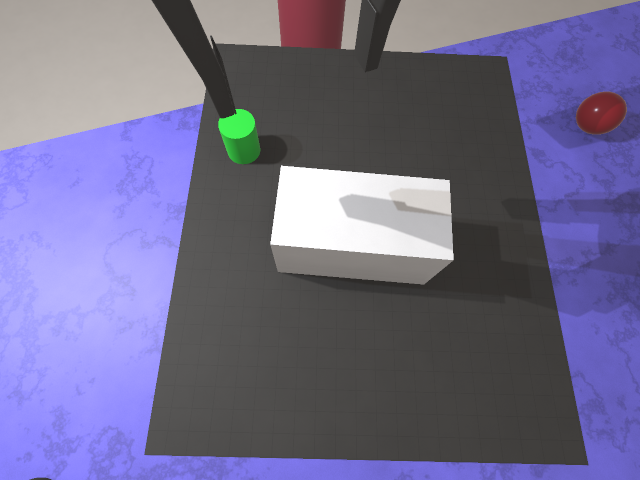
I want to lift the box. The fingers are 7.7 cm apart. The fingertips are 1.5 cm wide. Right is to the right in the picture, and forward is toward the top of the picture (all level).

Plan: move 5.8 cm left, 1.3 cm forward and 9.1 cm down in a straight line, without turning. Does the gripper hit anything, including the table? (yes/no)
no
